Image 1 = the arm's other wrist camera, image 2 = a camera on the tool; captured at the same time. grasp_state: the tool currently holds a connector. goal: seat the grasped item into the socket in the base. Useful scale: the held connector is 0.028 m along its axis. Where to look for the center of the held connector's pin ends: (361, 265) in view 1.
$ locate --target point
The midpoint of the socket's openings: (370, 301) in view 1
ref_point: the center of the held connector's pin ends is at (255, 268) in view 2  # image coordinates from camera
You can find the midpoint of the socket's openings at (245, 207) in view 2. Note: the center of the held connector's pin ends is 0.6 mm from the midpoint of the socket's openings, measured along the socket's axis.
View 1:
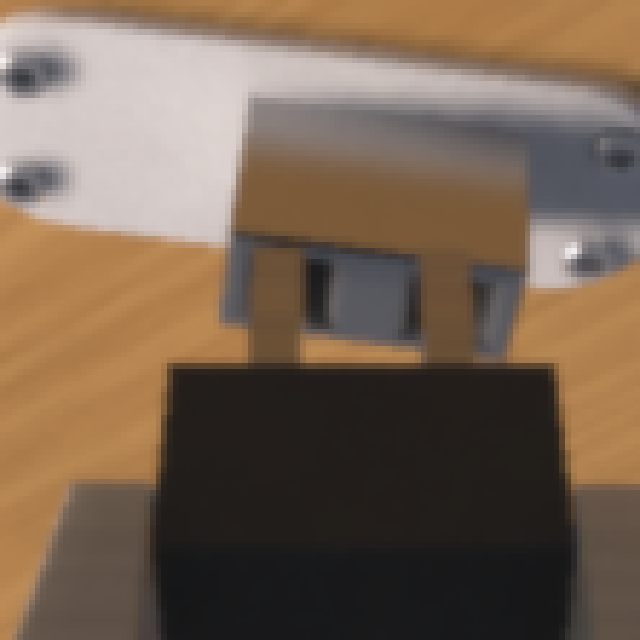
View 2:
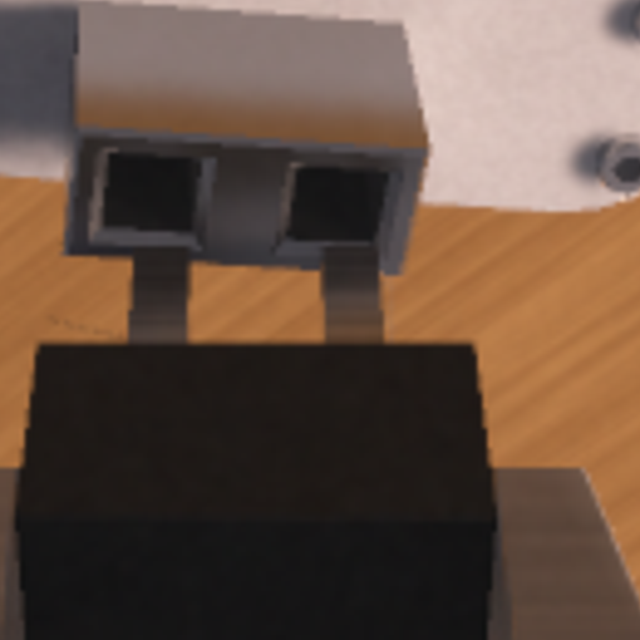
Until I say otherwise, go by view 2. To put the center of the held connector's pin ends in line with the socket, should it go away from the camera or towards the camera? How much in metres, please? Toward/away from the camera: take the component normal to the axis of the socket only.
Towards, 0.0046 m
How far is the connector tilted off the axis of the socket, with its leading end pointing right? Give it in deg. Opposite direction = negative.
+3
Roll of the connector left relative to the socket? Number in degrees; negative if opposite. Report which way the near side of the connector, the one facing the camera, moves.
+7
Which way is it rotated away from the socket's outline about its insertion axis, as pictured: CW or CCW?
CCW
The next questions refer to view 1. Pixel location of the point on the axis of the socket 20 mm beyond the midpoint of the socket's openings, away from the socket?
(355, 538)
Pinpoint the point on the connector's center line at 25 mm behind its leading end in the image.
(363, 575)
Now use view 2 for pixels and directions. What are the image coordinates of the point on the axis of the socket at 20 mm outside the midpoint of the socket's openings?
(265, 432)
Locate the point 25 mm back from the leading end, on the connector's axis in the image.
(255, 567)
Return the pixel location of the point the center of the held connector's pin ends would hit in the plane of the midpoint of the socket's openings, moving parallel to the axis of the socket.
(255, 261)
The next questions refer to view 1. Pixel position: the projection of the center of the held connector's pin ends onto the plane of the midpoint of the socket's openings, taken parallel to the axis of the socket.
(361, 259)
